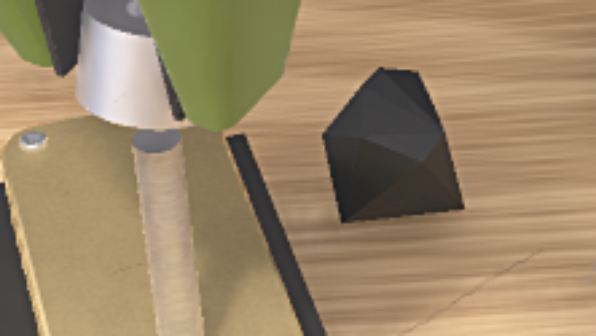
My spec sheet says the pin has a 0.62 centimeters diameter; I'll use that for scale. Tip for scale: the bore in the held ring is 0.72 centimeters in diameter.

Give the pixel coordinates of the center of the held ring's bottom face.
(145, 100)
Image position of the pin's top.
(156, 138)
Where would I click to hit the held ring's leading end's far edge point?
(138, 71)
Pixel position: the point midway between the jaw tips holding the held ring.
(150, 68)
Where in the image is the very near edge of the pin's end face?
(158, 153)
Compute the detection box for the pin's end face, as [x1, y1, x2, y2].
[132, 124, 180, 153]
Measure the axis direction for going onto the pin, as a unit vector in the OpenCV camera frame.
[0.11, 0.80, 0.60]
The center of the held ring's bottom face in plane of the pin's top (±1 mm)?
No
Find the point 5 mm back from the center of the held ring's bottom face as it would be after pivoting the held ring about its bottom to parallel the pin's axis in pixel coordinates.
(140, 67)
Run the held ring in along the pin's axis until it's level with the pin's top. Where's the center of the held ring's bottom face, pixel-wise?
(152, 154)
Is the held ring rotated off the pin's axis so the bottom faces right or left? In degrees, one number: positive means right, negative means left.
-13
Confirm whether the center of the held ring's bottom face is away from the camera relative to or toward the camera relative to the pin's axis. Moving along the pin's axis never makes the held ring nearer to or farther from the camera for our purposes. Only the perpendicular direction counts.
Toward
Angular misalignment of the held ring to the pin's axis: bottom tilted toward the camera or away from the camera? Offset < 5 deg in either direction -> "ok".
Toward
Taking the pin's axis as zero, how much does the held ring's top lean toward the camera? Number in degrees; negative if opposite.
-10
